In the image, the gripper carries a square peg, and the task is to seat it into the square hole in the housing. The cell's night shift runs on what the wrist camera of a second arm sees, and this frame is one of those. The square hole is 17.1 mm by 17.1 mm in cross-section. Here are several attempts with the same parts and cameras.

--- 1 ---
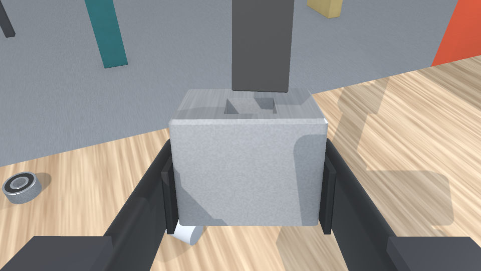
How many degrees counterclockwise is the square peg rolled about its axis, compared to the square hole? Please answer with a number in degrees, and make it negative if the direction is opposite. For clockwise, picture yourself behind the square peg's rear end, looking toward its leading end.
-4.5
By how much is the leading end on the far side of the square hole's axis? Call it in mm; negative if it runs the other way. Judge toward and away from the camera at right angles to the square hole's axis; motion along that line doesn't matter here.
-5
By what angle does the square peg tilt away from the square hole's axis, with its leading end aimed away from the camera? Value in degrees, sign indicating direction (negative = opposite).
-2.5
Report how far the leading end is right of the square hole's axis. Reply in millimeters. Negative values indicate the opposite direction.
3
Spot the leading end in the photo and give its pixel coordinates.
(260, 85)
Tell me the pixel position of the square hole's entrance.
(250, 105)
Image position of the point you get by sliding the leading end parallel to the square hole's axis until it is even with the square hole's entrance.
(260, 109)
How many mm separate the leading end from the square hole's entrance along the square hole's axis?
8 mm

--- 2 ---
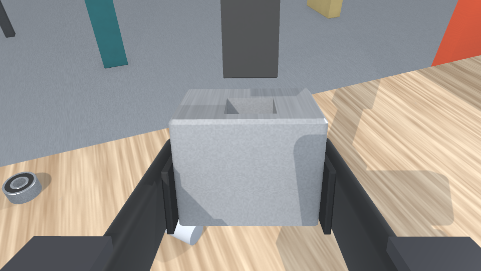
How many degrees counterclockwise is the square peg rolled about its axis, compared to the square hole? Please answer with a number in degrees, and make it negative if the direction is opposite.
0.0
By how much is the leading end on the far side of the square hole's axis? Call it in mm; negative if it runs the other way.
0
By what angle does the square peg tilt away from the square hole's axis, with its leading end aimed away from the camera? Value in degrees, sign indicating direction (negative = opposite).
0.0
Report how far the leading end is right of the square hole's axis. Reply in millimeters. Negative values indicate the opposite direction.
0
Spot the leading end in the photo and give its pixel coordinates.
(250, 72)
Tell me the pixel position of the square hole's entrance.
(250, 105)
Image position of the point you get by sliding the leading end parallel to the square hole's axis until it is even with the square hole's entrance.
(250, 105)
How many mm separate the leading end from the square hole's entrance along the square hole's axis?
11 mm

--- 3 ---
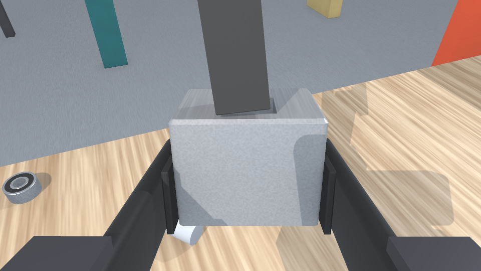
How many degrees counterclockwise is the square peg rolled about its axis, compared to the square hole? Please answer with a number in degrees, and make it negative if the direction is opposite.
1.1
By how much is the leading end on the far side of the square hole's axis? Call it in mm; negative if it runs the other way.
-5
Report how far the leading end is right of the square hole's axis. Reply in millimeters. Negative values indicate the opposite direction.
-2
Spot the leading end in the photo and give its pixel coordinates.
(243, 104)
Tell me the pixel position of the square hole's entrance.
(250, 105)
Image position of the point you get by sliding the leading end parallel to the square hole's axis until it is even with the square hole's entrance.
(243, 110)
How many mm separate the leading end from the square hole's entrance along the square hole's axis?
2 mm

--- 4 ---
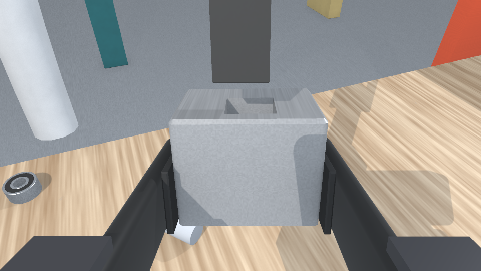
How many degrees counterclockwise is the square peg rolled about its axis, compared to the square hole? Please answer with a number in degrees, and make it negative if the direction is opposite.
-1.3
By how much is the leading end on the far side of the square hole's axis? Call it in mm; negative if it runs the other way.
-5
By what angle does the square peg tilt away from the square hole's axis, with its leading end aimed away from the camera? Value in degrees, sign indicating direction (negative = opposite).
-3.0
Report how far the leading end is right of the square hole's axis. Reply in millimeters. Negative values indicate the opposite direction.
-3
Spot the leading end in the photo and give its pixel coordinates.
(241, 77)
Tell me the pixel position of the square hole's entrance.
(250, 105)
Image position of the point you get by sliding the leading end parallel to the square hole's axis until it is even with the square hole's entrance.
(242, 110)
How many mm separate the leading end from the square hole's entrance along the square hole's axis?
11 mm

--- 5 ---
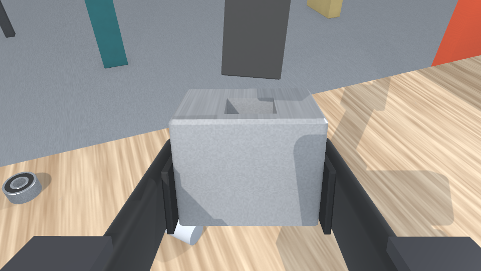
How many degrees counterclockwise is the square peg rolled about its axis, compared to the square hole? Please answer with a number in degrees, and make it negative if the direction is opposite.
0.0
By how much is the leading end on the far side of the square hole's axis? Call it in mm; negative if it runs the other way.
-8
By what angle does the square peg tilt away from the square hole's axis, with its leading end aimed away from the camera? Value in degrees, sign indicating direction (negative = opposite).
1.6
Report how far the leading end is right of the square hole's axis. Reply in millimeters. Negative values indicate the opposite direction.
0
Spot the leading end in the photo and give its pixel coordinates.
(250, 70)
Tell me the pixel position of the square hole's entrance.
(250, 105)
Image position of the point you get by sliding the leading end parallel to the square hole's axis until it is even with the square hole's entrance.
(250, 113)
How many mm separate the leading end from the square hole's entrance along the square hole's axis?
14 mm

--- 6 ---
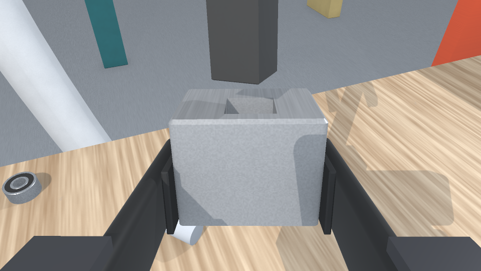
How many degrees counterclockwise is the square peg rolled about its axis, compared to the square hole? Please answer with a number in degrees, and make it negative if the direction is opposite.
-24.0
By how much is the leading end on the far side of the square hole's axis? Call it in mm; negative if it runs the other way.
2
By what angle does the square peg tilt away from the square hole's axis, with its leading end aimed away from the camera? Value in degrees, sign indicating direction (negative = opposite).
1.4
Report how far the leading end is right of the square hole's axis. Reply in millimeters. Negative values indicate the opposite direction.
-2
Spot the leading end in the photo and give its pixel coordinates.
(245, 76)
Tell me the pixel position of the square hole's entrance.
(250, 105)
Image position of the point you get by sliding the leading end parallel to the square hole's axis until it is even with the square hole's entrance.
(245, 103)
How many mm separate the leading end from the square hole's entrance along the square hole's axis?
10 mm
